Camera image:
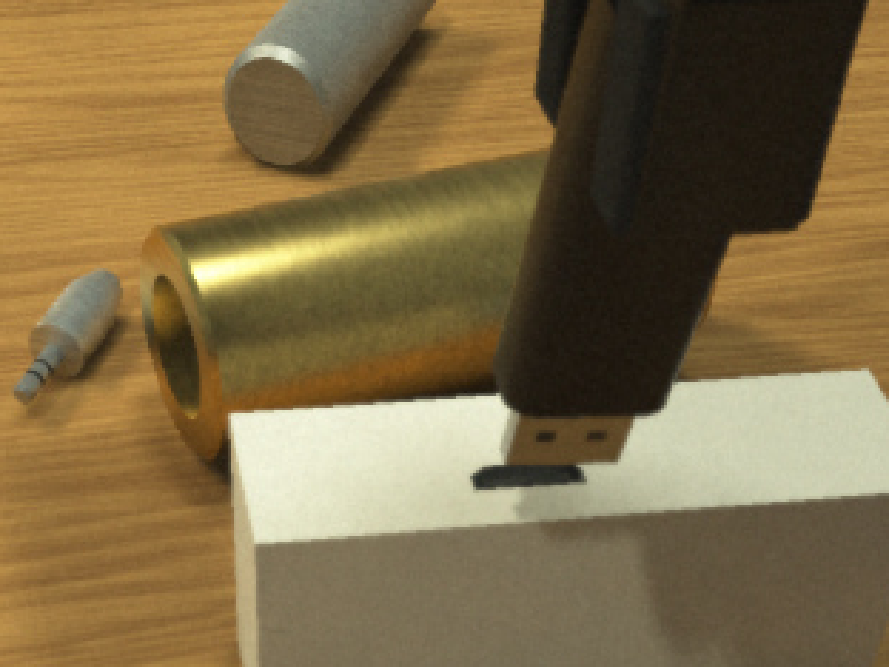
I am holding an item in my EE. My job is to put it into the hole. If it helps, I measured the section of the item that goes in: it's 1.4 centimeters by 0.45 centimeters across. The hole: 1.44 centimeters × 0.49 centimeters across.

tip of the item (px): (556, 452)
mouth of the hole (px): (527, 474)
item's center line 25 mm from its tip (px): (620, 259)
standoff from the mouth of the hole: 9.6 mm
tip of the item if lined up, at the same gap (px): (536, 405)
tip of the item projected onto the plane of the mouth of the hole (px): (545, 521)
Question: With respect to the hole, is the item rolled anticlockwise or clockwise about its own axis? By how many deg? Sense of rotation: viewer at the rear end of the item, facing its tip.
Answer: anticlockwise, 2 degrees
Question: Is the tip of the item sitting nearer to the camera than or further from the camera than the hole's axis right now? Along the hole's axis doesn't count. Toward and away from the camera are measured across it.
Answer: nearer
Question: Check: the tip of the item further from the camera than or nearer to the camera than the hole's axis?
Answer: nearer
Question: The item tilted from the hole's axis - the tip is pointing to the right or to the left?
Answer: left
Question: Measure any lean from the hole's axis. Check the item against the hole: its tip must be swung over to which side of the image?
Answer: Right
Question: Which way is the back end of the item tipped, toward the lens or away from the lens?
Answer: Toward the lens
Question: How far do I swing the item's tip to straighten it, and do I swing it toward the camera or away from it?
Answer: 6°, toward the camera
